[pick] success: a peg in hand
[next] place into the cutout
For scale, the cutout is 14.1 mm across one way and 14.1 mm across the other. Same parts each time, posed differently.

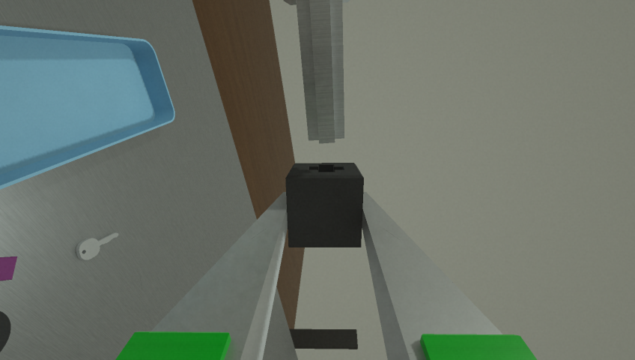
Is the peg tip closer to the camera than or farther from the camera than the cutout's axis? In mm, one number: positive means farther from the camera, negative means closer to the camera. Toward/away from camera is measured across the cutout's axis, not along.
-5

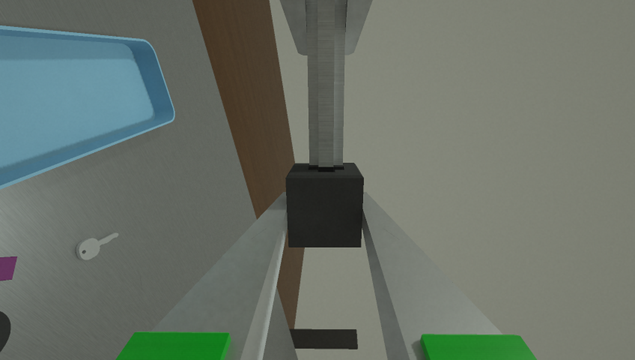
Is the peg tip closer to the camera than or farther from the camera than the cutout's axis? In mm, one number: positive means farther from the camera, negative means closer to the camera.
0
